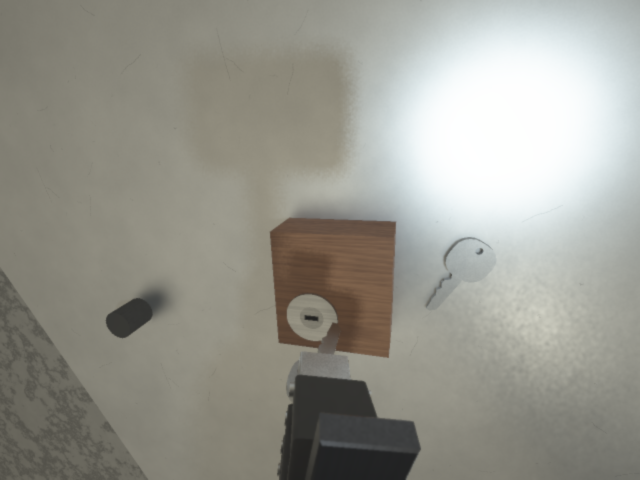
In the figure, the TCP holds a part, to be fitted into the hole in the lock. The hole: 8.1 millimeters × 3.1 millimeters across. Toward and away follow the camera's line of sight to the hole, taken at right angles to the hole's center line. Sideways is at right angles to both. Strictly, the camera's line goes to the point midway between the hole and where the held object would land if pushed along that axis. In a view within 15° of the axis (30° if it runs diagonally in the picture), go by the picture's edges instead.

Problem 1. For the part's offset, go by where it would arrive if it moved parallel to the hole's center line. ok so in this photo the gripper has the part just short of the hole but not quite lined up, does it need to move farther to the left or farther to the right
farther to the left
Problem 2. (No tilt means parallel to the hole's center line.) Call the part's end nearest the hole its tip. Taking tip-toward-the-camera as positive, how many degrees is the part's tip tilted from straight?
6.3 degrees
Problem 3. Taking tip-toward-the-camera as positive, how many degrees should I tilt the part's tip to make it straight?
-6.3 degrees
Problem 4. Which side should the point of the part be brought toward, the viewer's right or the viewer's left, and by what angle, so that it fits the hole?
The viewer's right, 2.8°
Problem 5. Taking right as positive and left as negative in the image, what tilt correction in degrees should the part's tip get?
2.8°
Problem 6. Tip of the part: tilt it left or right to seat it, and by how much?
Right by 2.8°
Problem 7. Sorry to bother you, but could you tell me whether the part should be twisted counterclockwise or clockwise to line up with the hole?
Counterclockwise
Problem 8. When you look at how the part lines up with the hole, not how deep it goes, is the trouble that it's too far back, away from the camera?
No
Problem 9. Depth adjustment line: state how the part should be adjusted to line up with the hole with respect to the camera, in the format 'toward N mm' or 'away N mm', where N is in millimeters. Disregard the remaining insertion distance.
away 7.7 mm
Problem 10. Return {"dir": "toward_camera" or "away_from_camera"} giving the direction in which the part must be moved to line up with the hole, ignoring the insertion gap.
{"dir": "away_from_camera"}
